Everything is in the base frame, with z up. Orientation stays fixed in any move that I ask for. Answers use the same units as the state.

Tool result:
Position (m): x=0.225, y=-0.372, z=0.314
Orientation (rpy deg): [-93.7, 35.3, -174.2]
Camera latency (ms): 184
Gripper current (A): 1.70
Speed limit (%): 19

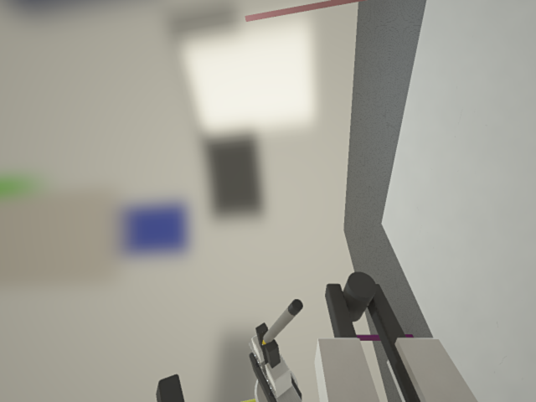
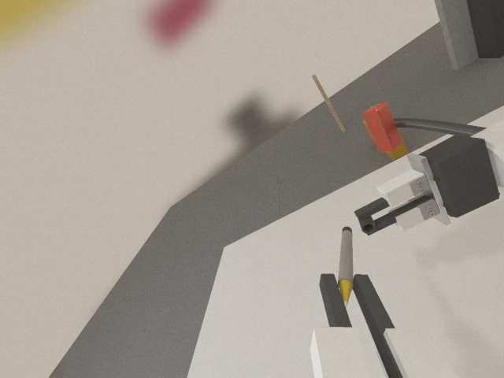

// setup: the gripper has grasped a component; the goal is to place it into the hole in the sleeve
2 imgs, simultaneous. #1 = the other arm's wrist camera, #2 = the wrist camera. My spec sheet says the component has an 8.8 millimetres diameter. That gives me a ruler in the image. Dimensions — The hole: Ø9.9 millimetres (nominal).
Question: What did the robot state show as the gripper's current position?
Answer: x=0.225, y=-0.372, z=0.314

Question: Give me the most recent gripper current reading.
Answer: 1.70 A
